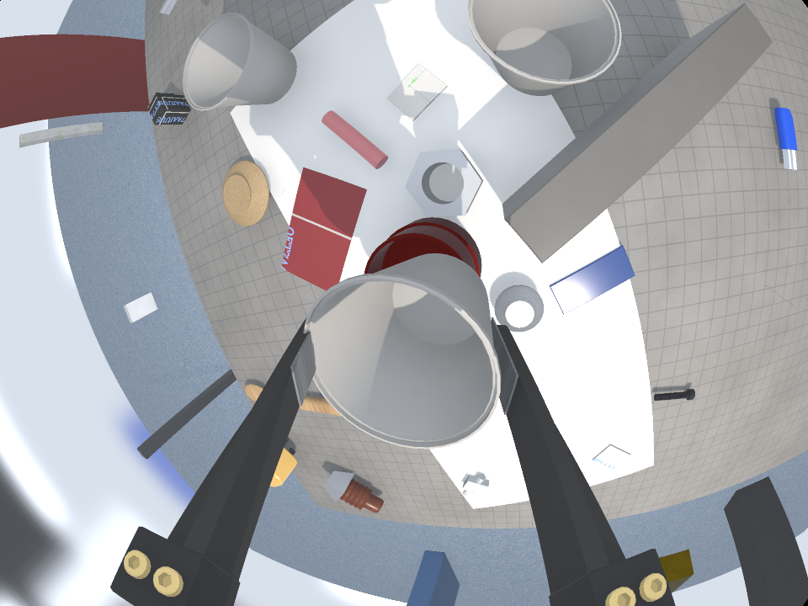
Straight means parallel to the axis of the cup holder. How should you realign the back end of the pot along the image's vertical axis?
Tilt it up

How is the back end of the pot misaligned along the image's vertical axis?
Tilted down

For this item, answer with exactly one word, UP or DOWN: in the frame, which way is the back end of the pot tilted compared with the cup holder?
DOWN

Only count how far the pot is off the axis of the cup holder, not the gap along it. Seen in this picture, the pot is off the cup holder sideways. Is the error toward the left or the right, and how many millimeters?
Toward the right, 14.6 mm

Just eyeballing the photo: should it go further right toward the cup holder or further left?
It should go further left.

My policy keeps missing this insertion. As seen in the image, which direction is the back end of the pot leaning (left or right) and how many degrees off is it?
Left, 3 degrees
